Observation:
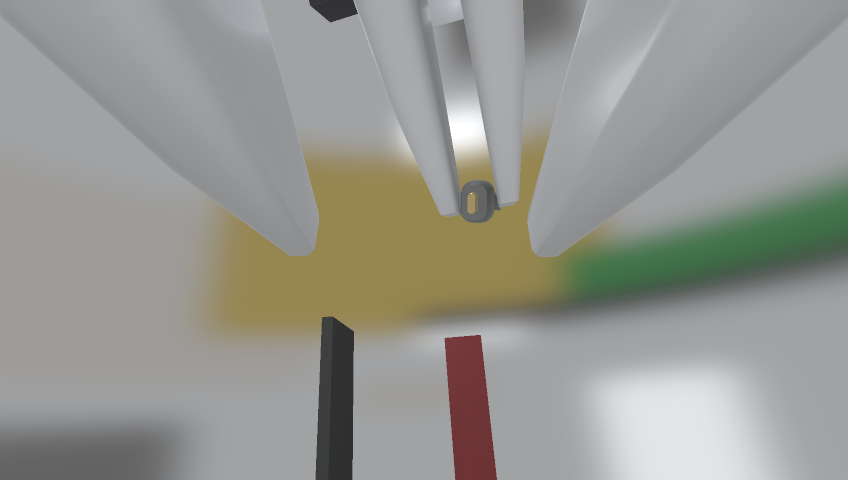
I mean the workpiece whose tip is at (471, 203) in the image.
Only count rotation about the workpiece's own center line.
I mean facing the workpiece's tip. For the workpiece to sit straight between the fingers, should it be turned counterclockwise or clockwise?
Counterclockwise
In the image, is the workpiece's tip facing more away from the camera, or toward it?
Toward
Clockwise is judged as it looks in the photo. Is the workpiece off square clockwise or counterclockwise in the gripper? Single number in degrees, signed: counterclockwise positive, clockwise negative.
-11
